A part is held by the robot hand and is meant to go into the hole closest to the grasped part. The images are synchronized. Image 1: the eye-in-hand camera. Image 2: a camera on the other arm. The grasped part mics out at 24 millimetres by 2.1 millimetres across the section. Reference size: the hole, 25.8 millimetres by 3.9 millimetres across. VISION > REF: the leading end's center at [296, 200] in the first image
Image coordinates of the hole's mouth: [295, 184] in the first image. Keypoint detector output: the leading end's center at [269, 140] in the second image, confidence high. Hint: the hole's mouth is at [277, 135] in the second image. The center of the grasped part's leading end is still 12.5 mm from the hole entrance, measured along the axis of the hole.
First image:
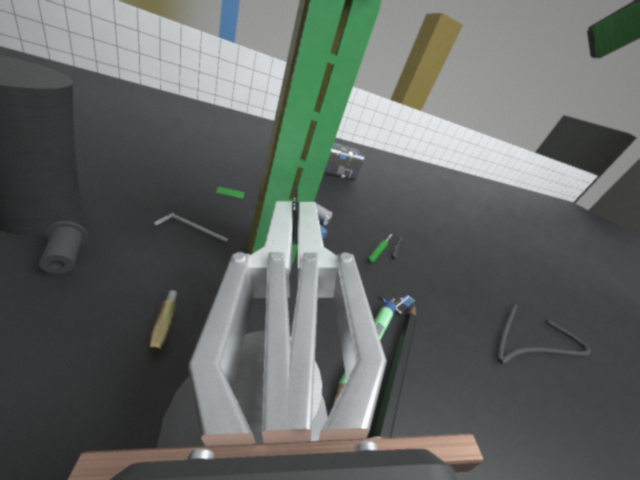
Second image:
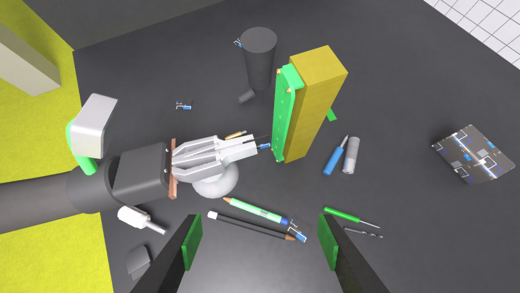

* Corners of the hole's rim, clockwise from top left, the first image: [297, 166], [303, 168], [293, 201], [288, 200]
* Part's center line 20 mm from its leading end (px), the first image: [295, 216]
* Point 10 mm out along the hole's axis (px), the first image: [296, 191]
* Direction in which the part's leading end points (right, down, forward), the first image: [-0.05, -0.60, 0.80]
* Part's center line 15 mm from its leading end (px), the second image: [259, 143]
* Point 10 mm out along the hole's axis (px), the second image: [270, 138]
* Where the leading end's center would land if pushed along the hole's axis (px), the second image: [277, 137]
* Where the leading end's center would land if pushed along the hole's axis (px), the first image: [294, 191]
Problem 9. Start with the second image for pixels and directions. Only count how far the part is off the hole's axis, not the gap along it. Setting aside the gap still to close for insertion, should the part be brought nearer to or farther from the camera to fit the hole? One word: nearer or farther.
nearer
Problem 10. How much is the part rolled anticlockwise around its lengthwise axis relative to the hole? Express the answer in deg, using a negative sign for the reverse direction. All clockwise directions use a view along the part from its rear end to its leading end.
15.4
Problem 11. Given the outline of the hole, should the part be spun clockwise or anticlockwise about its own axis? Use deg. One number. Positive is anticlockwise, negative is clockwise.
-15.4
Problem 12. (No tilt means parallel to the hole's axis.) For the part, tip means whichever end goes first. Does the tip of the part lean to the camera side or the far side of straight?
It leans to the camera side, by 4.0°.
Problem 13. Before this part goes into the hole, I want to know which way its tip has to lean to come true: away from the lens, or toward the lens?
Away from the lens
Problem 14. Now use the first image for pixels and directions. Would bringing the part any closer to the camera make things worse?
No
